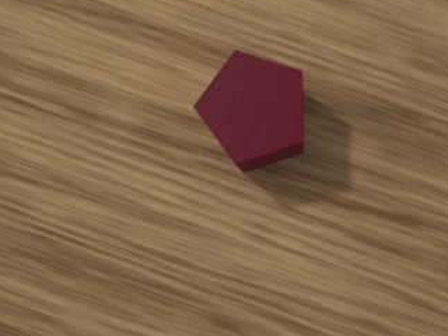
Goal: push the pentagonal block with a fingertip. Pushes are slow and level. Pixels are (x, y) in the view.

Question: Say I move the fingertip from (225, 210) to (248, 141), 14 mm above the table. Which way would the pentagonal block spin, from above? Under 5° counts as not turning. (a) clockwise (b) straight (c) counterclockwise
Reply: b
